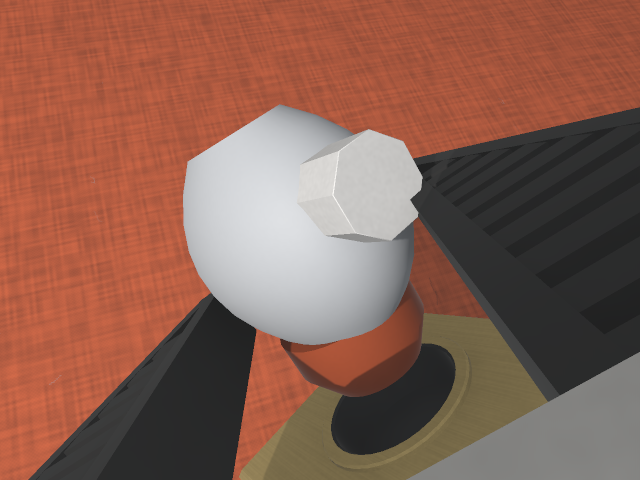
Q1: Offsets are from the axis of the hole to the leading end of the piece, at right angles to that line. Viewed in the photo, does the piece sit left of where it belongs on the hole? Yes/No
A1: No

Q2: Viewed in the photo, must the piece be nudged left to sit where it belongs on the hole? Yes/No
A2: Yes

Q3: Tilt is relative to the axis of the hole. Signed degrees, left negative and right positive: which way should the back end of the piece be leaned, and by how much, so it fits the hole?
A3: -4°

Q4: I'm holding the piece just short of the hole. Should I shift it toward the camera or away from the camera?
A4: I should shift it away from the camera.

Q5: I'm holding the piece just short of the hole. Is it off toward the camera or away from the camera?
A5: It's off toward the camera.

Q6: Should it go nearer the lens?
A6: No
